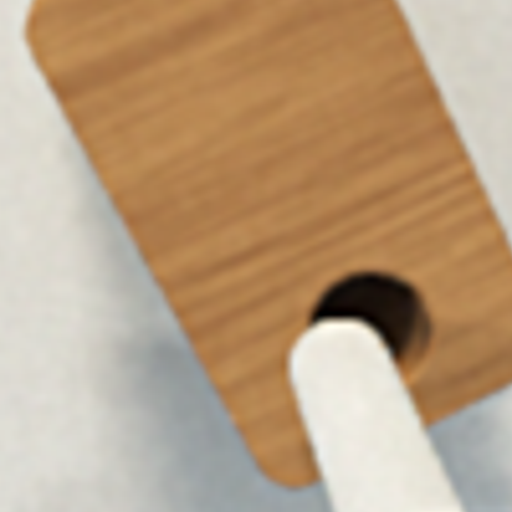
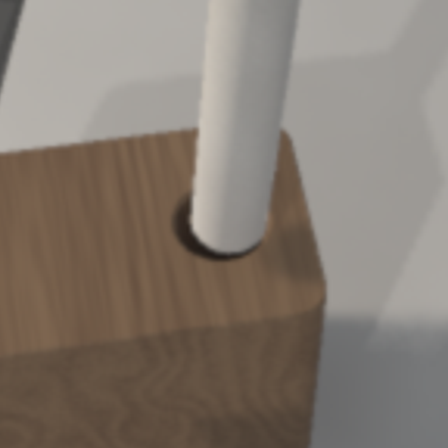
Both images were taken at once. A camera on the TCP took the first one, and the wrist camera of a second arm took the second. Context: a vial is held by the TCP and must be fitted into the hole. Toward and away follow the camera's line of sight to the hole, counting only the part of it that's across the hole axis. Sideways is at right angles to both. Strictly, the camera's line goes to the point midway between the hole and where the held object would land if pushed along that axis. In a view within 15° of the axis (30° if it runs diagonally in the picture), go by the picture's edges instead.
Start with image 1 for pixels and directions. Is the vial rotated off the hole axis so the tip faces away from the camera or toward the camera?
toward
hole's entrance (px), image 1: (372, 333)
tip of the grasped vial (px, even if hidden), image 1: (338, 364)
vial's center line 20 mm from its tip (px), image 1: (362, 423)
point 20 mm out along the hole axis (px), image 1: (396, 376)
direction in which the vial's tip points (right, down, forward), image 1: [-0.28, -0.37, 0.89]
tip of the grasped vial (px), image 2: (228, 225)
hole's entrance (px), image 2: (221, 221)
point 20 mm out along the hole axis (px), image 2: (222, 131)
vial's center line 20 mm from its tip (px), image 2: (239, 135)
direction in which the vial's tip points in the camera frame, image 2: [-0.07, 0.42, 0.91]
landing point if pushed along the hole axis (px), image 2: (228, 247)
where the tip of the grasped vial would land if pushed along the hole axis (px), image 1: (333, 353)
